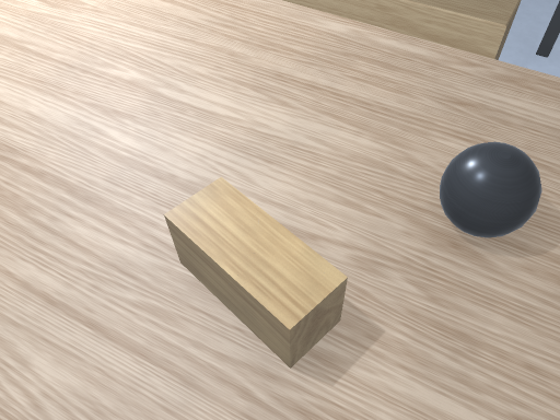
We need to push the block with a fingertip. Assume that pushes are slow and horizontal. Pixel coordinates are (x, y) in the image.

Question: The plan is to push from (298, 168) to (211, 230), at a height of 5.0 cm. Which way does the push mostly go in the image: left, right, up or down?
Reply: left

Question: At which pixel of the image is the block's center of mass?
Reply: (254, 269)

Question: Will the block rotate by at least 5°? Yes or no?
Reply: Yes
